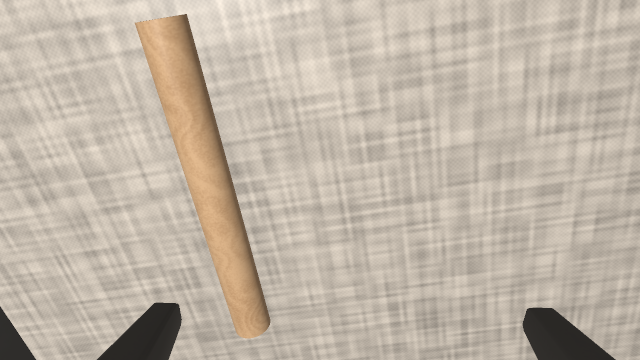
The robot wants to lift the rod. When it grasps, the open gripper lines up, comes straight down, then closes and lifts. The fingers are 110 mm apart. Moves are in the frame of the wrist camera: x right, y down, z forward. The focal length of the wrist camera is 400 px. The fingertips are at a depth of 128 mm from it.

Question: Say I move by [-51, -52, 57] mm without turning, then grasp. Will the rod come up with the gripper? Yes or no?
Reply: Yes

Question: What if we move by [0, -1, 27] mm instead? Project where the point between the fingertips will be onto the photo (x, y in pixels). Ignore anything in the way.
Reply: [346, 289]

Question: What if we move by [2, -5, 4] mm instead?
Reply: [356, 294]

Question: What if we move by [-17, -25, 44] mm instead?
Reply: [305, 221]

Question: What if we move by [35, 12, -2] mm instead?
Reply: [465, 353]

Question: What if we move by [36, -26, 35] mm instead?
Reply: [433, 222]

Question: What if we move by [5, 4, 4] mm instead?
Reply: [367, 323]
